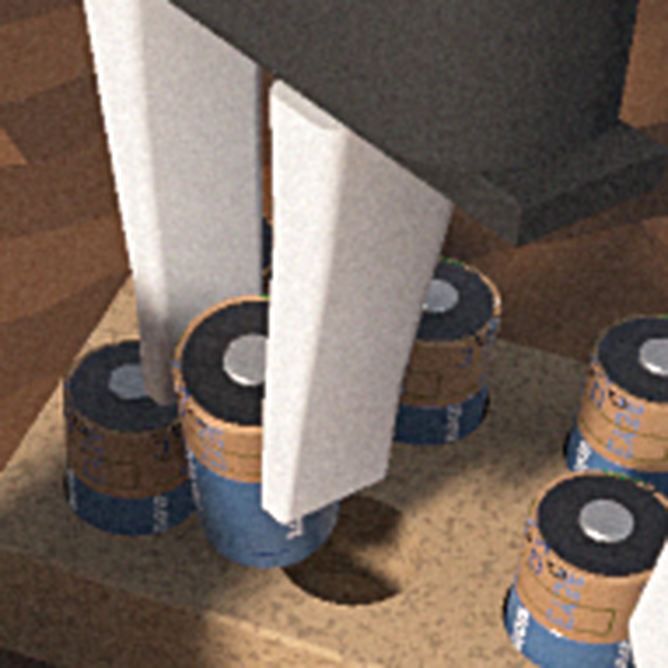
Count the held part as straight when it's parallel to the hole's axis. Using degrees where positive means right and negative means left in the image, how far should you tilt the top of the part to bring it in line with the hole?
4°
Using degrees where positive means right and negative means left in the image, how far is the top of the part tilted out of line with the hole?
-4°
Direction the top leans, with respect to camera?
Toward the camera.
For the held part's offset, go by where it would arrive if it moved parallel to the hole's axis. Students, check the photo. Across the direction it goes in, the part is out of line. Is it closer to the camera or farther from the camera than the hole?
Closer
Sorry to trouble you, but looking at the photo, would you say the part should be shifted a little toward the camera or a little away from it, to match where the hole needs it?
away
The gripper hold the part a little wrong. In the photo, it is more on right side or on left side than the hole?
Left side
